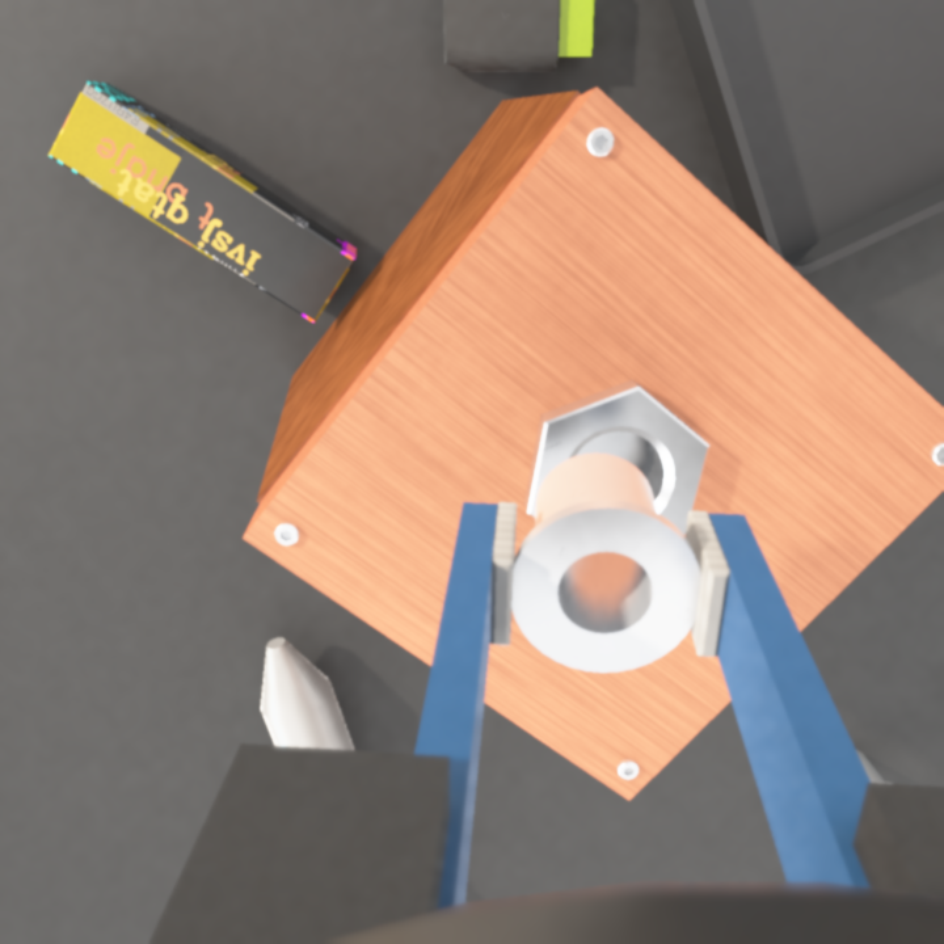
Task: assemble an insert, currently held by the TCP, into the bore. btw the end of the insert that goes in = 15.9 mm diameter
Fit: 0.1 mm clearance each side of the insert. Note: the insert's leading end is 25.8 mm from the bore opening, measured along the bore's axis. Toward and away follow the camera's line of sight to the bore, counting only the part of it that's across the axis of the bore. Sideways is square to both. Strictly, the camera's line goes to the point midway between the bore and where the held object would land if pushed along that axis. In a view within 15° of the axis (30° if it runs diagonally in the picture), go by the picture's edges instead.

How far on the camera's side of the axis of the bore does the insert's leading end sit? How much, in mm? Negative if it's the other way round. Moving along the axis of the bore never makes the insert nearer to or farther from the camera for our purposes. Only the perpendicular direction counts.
9.0
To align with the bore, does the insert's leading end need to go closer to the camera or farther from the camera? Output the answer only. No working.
farther
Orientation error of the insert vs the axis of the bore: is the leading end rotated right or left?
right
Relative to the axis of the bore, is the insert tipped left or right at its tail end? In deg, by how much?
8° left
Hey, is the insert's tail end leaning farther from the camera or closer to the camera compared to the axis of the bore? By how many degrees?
1° farther
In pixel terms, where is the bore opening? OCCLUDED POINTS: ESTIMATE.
(618, 480)
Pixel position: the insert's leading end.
(594, 507)
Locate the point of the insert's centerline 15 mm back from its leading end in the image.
(601, 561)
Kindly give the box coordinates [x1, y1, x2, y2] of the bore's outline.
[570, 433, 666, 525]
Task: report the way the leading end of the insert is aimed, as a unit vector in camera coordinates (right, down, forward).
[0.07, -0.40, 0.92]
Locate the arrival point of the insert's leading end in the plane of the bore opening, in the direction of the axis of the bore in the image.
(566, 450)
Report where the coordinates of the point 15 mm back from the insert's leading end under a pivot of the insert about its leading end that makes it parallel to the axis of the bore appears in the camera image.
(616, 552)
